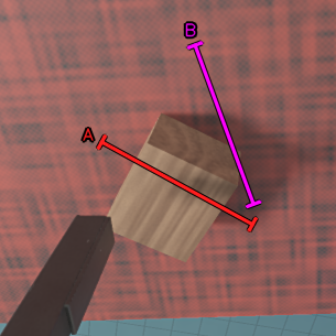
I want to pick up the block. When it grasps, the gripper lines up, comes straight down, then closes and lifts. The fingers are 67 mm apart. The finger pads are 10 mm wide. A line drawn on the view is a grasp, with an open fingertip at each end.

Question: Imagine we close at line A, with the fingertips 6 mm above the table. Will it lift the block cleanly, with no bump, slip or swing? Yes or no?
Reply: Yes
